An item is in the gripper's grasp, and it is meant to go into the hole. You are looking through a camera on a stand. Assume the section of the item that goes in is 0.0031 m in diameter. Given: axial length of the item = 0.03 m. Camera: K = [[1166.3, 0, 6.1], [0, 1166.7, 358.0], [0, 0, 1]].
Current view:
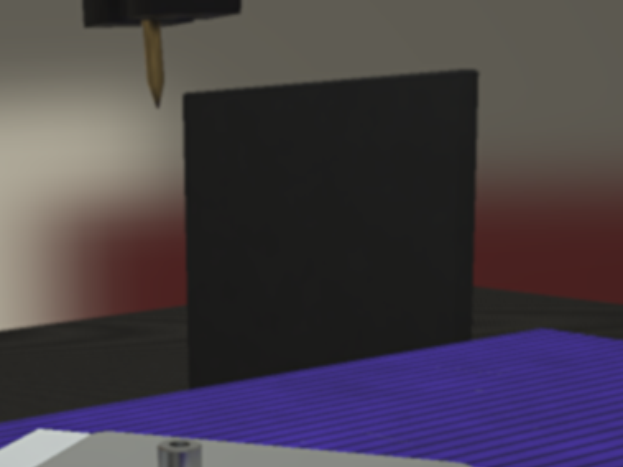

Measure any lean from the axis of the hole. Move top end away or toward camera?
toward

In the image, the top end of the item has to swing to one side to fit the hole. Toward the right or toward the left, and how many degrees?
Toward the right, 3°

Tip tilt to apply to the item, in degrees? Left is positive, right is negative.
+3°

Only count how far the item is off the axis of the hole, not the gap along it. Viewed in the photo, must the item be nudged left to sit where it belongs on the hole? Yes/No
No

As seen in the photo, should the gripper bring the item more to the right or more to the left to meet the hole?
It should bring it more to the right.

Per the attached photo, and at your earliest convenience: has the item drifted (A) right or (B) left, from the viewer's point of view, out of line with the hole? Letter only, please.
B
